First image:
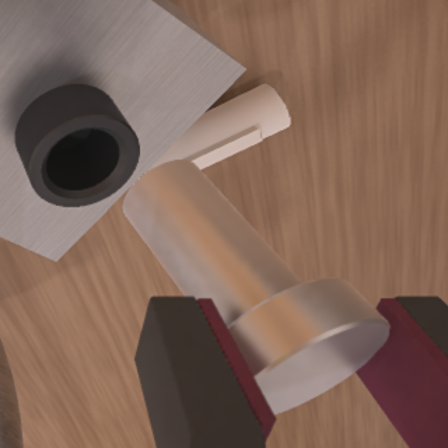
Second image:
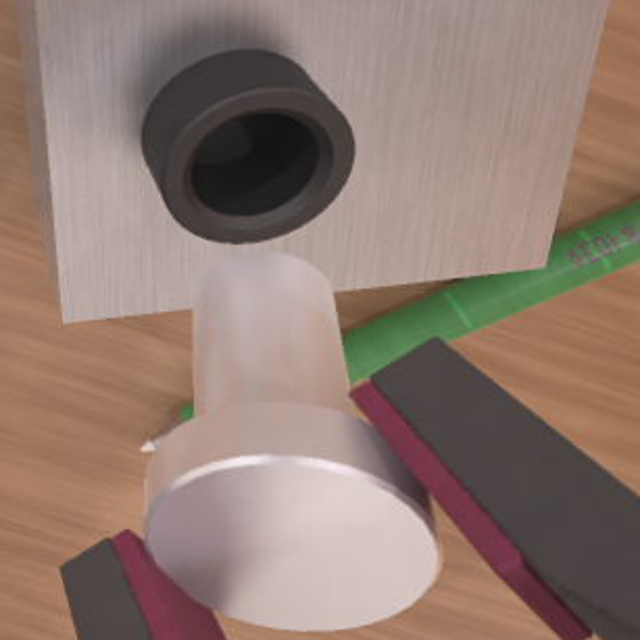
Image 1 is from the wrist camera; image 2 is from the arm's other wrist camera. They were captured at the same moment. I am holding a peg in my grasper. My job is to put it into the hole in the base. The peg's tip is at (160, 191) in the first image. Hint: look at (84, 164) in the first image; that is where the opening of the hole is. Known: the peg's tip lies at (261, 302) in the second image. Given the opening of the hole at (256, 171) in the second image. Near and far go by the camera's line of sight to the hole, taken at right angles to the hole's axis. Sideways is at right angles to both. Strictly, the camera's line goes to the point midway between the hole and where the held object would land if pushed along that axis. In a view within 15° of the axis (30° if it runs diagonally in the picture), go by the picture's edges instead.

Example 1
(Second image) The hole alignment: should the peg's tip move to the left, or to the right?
Right
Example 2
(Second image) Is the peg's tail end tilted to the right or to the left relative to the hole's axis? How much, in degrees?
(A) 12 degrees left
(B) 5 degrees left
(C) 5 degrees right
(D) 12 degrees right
A
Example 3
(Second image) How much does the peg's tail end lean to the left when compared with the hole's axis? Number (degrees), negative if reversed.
12
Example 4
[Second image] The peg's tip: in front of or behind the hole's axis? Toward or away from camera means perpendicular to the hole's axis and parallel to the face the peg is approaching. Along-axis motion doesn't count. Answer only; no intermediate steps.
Behind
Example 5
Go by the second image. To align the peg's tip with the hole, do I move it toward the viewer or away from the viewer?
Toward
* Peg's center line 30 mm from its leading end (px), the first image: (266, 320)
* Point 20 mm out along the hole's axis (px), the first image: (117, 225)
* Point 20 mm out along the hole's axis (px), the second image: (309, 252)
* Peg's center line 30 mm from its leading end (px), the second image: (277, 477)
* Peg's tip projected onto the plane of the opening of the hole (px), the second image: (222, 230)
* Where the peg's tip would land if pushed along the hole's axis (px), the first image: (127, 141)
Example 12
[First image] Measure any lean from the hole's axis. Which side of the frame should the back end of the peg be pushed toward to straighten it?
Left
